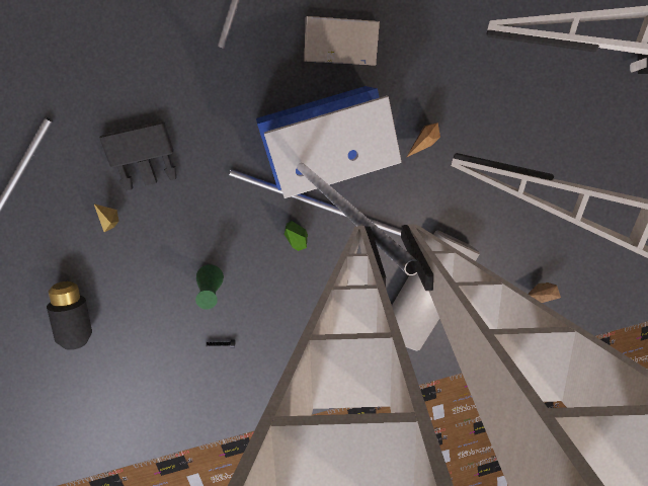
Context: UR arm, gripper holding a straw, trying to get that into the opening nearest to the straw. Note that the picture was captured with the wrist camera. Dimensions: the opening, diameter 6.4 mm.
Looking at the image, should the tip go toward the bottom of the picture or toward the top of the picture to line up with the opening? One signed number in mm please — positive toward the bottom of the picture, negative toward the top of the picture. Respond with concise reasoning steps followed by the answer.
Tip at [301, 166], opening at [300, 171]
Gap along the axis ≈ 3.1 mm
Pushed straight in, it lands at [300, 165]
Its miss has a component of 5.4 px toward the top of the picture
Scale that way ≈ 1.7 px/mm
Offset = 5.4 / 1.7 = 3.2 mm
=> 3.2
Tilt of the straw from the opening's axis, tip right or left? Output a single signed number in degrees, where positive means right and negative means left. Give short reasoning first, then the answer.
Tip at [301, 166]
50 mm back along its center line: [324, 187]
If it were straight, that would be at [313, 188]
The difference has a component of 11.0 px right
At about 2.07 px/mm, that's 11.0 / 2.07 = 5.3 mm
Its back end leans asin(5.3 / 50) = 6° that way, so its tip points left
=> -6
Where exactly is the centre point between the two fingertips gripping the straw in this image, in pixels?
[385, 231]
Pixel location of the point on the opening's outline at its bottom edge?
[301, 176]
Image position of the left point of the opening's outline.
[295, 171]
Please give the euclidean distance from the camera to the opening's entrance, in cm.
27.5 cm
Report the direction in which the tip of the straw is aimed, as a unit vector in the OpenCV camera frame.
[-0.26, -0.35, 0.90]
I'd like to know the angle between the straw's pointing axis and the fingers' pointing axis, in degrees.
15°
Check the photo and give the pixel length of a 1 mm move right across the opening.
1.7
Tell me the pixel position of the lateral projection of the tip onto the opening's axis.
[301, 172]
